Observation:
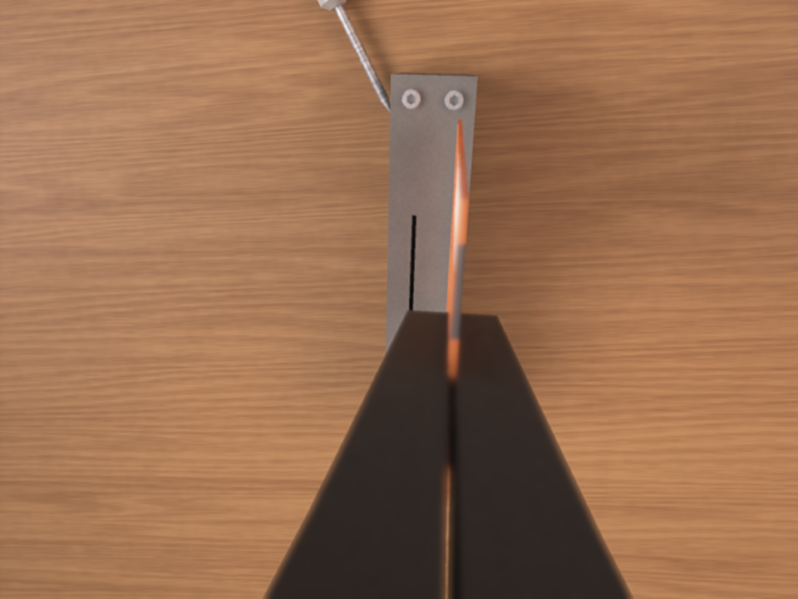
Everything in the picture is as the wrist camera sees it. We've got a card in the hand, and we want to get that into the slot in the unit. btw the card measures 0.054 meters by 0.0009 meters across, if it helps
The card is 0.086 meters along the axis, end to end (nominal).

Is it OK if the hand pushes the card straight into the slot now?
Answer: No. Move the card 8.5 mm left and 26.0 mm to the far side. Then push it straight in.
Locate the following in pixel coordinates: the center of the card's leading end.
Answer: (453, 230)
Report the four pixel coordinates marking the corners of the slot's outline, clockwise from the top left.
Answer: (411, 219), (416, 219), (410, 390), (406, 390)
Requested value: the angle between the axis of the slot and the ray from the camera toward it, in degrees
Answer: 23 degrees
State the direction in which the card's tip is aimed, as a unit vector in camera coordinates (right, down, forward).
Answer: [0.09, -0.38, 0.92]
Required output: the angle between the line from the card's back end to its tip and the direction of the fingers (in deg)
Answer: 4 degrees
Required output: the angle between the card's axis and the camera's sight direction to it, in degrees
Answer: 15 degrees
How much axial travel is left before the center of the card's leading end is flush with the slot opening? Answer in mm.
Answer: 6.7 mm
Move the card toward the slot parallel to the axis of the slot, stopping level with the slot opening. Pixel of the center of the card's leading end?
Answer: (453, 223)
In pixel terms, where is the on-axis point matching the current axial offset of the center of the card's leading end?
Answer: (409, 319)
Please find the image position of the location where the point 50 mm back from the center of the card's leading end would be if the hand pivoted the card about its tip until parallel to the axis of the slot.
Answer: (451, 306)
